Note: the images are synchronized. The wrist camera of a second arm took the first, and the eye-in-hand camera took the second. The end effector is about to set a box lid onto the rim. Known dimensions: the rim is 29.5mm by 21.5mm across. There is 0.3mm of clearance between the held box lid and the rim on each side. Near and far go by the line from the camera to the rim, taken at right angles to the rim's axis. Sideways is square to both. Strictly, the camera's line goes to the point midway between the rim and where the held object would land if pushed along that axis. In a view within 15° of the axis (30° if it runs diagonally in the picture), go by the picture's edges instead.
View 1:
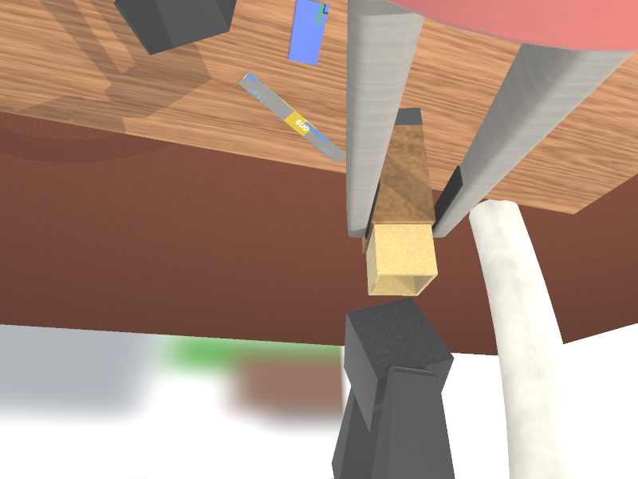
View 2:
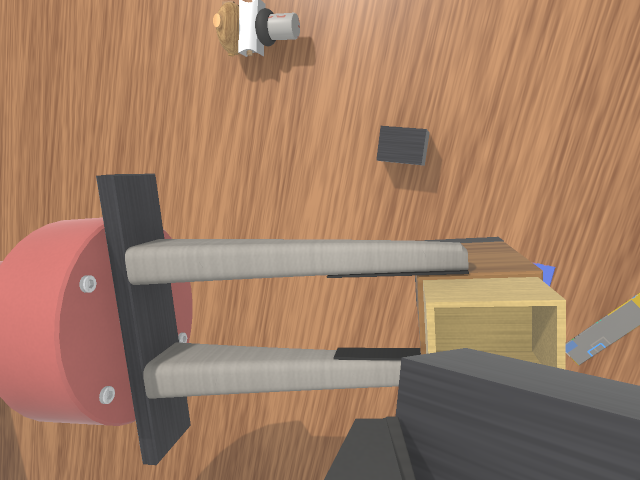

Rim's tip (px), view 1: (399, 286)
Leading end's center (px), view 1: (375, 333)
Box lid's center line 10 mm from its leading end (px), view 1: (386, 354)
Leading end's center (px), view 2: (547, 435)
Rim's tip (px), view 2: (494, 346)
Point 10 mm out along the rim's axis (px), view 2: (504, 366)
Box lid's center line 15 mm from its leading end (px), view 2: (524, 455)
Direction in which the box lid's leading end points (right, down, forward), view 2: [0.66, 0.13, 0.74]
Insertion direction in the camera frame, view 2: [0.20, -0.16, 0.97]
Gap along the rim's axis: 18 mm
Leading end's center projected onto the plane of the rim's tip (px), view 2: (522, 387)
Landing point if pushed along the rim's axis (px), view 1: (372, 289)
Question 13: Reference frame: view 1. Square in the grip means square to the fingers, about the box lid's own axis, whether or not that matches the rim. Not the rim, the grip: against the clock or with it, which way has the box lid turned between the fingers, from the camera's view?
with
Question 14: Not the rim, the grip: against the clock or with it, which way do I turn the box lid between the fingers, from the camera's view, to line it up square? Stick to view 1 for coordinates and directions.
against
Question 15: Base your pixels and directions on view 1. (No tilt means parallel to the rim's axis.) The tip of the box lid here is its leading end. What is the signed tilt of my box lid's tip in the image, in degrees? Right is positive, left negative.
-22°
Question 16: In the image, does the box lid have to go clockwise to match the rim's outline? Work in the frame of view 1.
No.
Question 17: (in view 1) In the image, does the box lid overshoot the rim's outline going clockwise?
Yes.
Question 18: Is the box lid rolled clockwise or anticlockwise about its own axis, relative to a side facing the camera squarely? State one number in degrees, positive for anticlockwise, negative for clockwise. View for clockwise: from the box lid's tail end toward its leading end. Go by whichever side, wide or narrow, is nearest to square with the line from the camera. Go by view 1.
-22
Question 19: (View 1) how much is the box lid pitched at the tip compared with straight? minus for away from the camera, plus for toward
-27°
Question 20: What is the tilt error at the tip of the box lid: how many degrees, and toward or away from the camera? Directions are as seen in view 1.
27° away from the camera
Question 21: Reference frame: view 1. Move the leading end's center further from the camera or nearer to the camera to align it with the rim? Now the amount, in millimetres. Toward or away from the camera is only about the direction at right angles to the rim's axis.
4 mm nearer
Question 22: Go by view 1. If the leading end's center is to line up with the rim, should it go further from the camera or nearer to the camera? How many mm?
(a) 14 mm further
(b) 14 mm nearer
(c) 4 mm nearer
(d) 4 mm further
c
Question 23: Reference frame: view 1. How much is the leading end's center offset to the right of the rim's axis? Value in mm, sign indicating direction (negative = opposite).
-11
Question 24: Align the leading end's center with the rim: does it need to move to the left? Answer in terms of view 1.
No
